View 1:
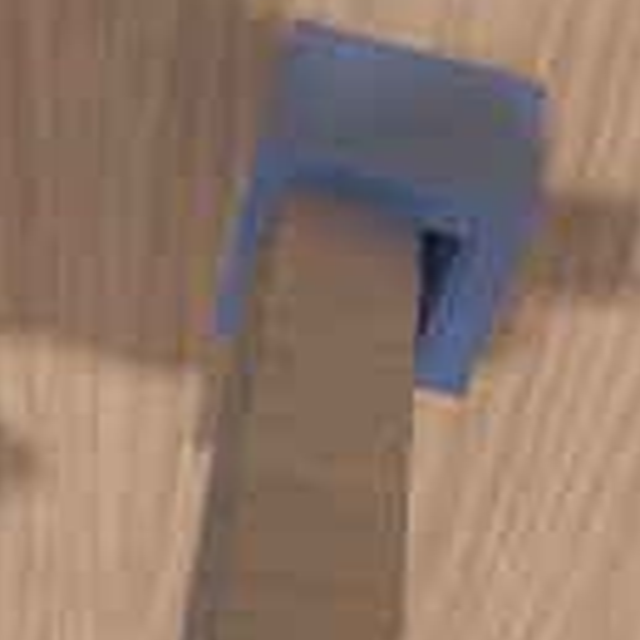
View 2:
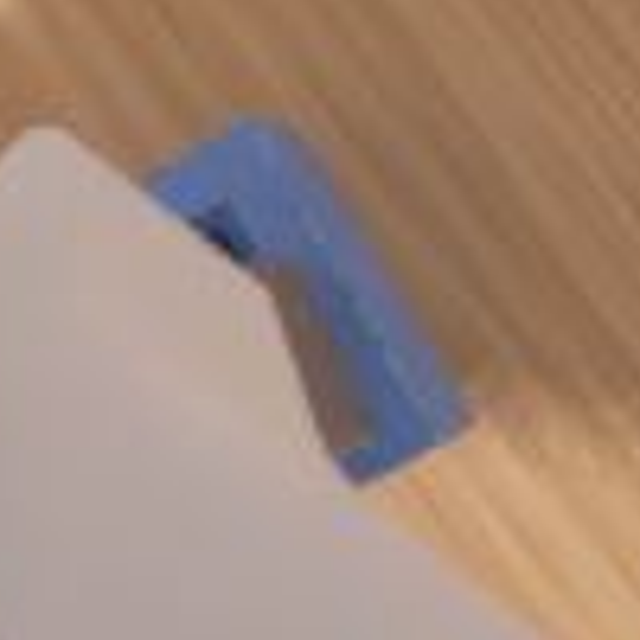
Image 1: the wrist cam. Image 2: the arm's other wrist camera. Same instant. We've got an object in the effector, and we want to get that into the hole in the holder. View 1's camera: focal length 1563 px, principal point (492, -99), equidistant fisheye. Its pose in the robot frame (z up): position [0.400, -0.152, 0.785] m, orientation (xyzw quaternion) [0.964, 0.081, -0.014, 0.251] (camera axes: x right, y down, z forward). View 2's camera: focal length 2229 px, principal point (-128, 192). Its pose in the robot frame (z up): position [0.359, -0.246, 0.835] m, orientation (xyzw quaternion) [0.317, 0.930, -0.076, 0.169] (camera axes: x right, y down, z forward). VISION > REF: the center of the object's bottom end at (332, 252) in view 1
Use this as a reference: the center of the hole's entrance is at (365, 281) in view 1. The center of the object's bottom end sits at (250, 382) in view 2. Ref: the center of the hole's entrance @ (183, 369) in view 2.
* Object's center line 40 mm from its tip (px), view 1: (294, 569)
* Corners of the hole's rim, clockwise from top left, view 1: (305, 206), (460, 246), (421, 351), (276, 313)
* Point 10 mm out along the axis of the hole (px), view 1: (352, 350)
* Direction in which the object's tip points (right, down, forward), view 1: [0.00, -0.48, 0.88]
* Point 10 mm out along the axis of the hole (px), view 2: (150, 375)
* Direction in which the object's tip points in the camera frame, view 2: [0.40, -0.02, 0.92]
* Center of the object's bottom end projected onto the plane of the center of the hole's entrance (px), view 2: (253, 382)
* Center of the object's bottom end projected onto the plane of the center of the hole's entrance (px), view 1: (333, 247)
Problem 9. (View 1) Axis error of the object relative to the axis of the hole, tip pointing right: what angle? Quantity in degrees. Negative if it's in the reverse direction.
-4
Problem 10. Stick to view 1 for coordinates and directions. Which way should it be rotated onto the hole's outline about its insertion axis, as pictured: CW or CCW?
CCW
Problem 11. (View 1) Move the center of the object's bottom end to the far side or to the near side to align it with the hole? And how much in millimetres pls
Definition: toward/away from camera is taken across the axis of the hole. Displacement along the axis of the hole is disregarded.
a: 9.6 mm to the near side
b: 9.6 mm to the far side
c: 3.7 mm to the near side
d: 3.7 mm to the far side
d
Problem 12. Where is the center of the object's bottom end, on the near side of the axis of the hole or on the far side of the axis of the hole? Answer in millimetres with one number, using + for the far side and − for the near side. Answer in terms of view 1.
-3.7
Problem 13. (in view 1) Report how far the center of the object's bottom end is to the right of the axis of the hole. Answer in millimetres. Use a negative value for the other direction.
-3.9
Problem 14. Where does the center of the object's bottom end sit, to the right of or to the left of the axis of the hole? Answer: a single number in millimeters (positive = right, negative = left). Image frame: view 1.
-3.9
